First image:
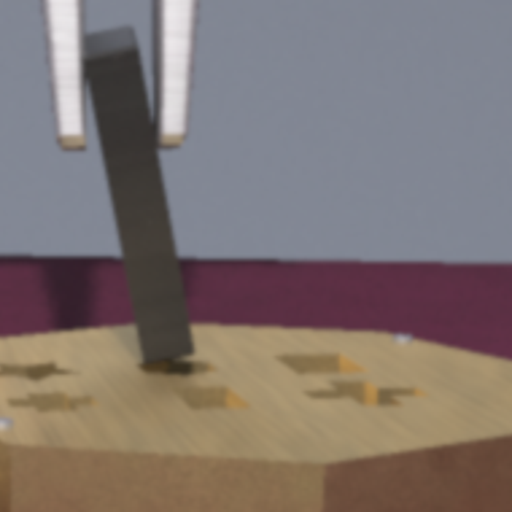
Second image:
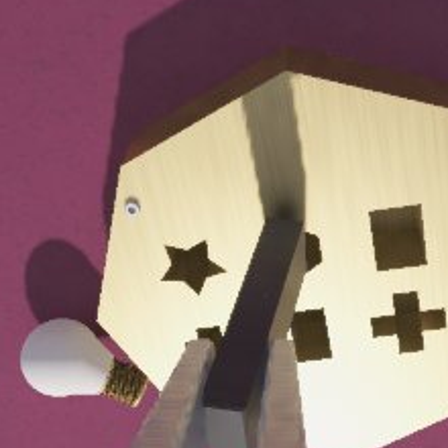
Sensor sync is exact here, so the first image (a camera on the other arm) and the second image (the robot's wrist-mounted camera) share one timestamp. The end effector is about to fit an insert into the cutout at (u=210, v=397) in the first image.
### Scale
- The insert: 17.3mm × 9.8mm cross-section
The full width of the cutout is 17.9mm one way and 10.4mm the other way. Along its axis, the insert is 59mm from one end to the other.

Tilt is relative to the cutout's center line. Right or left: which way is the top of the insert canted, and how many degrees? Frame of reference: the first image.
Left, 11.0 degrees
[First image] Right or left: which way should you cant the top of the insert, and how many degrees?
Right, 11.0 degrees
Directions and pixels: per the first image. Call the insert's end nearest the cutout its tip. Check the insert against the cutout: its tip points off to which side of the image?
Right
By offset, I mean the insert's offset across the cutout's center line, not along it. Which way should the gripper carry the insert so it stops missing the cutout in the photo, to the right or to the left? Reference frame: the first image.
It should carry it to the right.
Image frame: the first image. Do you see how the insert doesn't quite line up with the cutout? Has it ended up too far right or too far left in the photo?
It's ended up too far left.
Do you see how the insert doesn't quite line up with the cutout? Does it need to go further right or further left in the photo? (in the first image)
It needs to go further right.
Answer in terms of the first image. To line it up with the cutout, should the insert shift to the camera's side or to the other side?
the camera's side
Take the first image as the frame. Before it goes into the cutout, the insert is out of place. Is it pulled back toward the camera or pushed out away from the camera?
Pushed out
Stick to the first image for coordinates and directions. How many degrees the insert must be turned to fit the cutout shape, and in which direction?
8.3° counterclockwise
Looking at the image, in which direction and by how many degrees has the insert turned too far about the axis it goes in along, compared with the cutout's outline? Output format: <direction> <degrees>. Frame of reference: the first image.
clockwise 8.3
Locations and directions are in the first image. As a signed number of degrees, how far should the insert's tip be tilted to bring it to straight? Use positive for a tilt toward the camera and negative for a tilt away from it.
+12.5°
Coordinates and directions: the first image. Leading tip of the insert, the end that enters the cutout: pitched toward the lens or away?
Away
